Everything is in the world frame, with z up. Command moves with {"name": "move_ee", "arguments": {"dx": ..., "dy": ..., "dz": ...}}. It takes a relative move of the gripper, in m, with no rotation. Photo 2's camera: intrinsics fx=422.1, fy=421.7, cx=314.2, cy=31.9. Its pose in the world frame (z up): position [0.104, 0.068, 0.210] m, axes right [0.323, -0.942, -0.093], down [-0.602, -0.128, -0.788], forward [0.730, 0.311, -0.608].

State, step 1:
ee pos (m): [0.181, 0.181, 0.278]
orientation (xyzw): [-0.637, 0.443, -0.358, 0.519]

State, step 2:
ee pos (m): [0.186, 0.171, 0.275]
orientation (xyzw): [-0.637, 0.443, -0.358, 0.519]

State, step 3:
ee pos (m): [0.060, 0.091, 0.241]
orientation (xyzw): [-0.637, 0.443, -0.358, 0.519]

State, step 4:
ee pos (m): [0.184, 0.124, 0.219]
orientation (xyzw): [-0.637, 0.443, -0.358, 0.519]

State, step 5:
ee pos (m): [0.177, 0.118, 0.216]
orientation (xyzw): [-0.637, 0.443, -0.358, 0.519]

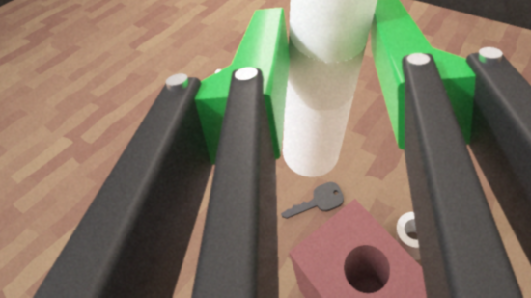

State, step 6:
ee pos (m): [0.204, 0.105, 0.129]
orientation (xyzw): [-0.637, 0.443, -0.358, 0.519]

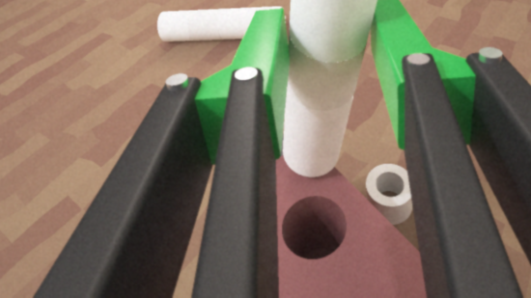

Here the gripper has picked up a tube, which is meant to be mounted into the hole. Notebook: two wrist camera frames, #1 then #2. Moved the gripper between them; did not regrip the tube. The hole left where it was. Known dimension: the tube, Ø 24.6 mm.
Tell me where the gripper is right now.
[0.204, 0.105, 0.129]

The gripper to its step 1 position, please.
{"name": "move_ee", "arguments": {"dx": -0.023, "dy": 0.076, "dz": 0.149}}
